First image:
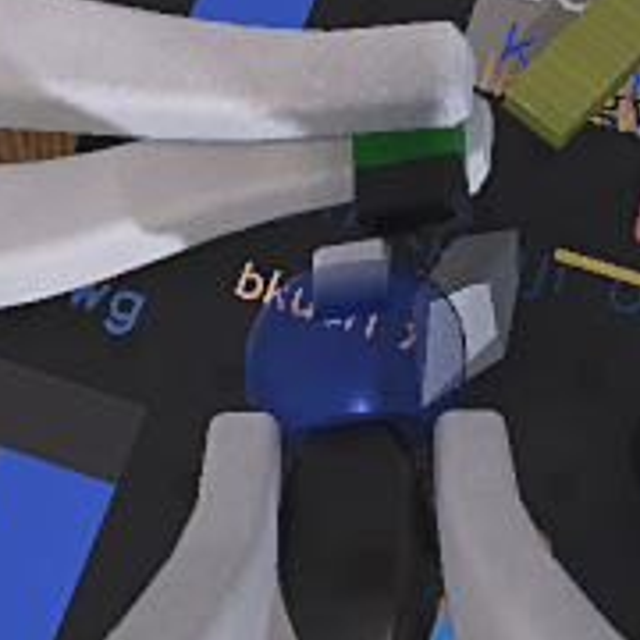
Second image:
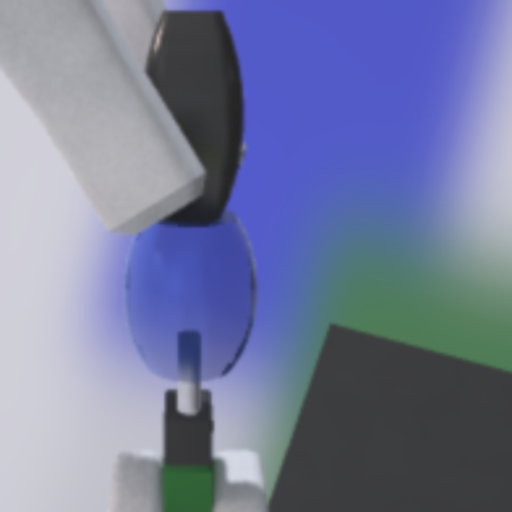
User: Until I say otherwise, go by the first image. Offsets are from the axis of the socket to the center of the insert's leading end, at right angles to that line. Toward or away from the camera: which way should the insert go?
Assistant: Toward the camera
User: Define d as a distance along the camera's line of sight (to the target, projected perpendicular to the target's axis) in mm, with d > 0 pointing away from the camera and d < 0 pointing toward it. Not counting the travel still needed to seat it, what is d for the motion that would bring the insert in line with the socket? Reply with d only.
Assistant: -1.8
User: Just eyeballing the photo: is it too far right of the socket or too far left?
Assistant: It's too far left.
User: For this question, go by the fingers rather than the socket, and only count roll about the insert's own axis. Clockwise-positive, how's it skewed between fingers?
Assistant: -15°
